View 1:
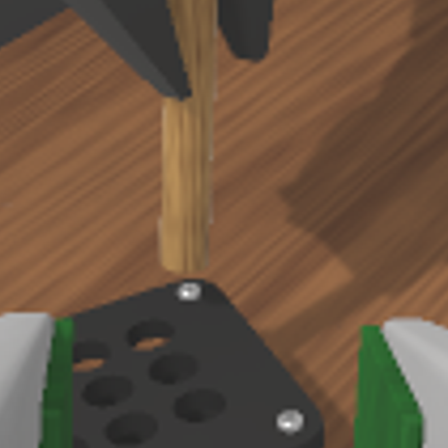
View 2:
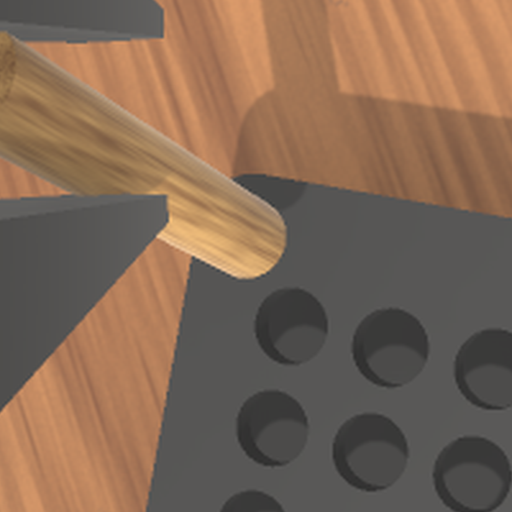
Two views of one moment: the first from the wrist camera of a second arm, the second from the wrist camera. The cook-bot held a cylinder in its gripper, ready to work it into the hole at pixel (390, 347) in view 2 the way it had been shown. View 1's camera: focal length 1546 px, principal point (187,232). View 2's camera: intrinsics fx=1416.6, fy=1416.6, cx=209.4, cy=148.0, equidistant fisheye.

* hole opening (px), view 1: (173,368)
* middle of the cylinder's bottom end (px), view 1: (184,262)
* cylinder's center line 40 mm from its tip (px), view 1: (190,44)
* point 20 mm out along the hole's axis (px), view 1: (156,269)
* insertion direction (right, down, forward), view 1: [0.13, 0.85, 0.51]
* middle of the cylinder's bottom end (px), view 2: (248,239)
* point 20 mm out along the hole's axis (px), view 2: (330,356)
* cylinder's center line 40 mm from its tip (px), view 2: (62,130)
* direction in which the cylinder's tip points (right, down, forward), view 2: [0.40, 0.28, 0.87]
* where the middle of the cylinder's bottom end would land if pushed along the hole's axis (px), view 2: (283,241)
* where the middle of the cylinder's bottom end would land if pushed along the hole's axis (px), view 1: (192,310)
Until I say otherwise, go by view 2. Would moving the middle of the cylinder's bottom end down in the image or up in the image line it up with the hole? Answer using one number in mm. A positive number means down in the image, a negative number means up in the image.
+12.1
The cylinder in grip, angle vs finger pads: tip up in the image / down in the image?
down
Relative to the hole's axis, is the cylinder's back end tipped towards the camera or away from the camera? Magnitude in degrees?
0°
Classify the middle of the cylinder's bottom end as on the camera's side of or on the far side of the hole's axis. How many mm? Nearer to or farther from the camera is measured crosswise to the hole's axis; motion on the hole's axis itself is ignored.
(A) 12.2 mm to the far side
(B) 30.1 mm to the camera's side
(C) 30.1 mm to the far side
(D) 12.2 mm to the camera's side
A
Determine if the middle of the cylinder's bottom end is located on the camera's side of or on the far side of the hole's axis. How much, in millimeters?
far side, 12.2 mm
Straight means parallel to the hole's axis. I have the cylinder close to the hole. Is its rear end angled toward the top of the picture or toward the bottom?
Top
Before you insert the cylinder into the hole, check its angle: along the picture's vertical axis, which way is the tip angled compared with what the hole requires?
Down
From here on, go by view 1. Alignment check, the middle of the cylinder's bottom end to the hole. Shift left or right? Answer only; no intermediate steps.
left
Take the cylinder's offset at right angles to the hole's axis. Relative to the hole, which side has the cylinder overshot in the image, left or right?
Right
